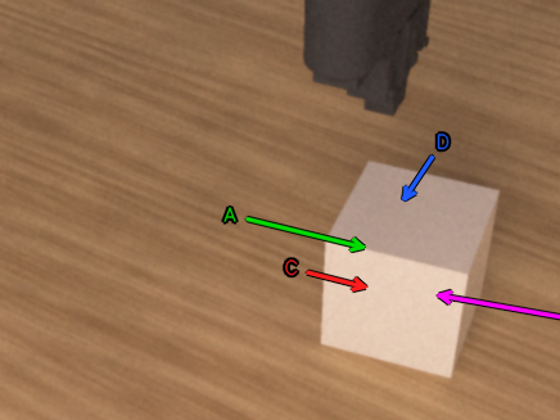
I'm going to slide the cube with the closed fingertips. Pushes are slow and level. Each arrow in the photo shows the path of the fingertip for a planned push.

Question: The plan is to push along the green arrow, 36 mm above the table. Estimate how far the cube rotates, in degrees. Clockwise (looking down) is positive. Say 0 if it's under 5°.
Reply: 0
